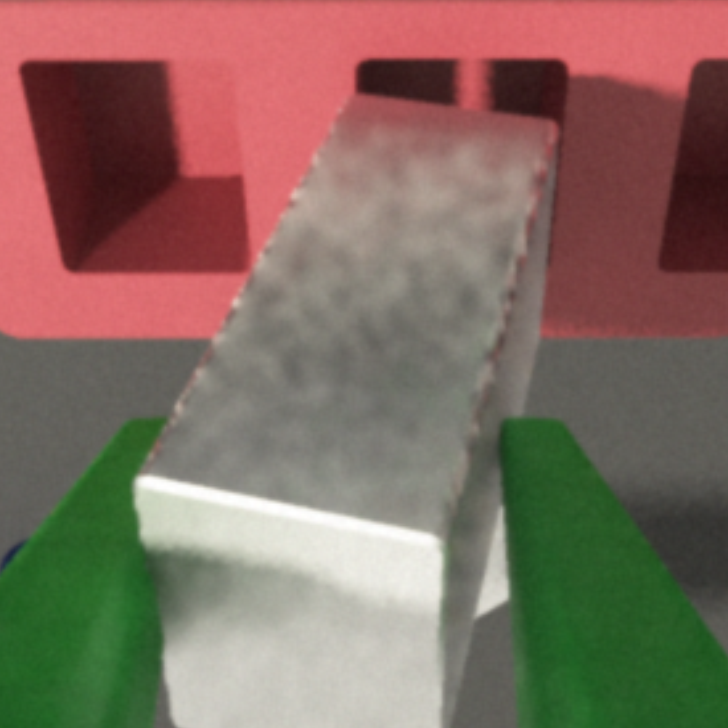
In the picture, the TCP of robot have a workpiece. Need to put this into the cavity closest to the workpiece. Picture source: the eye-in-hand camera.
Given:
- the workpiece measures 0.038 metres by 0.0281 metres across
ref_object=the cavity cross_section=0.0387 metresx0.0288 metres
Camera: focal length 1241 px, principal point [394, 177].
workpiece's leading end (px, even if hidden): [446, 223]
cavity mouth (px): [458, 173]
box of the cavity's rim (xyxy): [354, 58, 570, 273]
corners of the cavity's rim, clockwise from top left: [354, 58], [570, 58], [549, 273], [360, 273]
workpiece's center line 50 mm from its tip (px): [345, 503]
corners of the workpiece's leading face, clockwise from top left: [348, 93], [556, 121], [535, 342], [352, 311]
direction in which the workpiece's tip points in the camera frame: [0.24, -0.55, 0.80]
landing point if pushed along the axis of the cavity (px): [444, 173]
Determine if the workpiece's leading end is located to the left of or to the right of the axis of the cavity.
left
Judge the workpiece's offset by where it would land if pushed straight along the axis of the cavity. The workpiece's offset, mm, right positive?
-2.0 mm
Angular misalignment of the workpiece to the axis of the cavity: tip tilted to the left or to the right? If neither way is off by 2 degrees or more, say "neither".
right
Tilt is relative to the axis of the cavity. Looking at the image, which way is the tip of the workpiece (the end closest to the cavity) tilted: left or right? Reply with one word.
right
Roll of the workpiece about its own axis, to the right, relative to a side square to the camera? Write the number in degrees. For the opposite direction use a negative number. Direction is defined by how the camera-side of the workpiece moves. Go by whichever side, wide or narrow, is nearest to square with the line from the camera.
-14
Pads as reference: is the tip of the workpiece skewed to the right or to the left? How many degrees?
right, 14 degrees
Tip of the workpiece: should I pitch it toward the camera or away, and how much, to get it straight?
Toward, 5°
